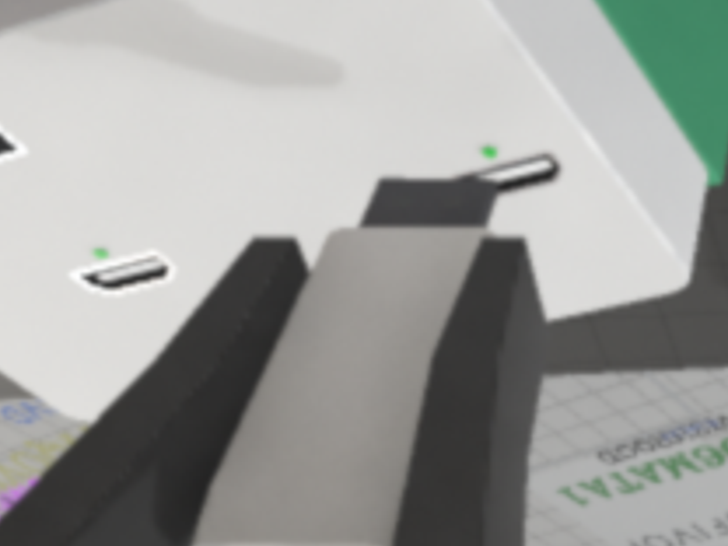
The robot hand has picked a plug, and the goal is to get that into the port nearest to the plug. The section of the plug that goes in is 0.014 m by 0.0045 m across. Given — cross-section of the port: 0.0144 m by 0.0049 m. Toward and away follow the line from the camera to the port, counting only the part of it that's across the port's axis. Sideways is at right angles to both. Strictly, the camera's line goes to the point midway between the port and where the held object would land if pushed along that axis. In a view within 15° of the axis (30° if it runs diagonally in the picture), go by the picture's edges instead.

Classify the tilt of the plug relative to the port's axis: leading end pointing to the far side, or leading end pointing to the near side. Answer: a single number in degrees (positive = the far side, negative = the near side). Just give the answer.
0

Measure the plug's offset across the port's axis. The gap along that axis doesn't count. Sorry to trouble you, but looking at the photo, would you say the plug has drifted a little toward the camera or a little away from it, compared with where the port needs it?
toward

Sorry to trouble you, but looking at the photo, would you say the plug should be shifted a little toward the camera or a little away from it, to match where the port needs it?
away

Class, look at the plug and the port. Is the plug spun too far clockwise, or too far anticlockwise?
clockwise

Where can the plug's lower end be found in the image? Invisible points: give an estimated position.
(442, 188)

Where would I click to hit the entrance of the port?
(511, 177)

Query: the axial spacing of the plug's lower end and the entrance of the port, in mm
10.6 mm

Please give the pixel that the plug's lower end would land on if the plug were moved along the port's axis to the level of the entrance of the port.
(465, 128)

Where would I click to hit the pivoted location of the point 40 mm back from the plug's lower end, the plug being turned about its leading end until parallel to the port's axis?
(327, 485)
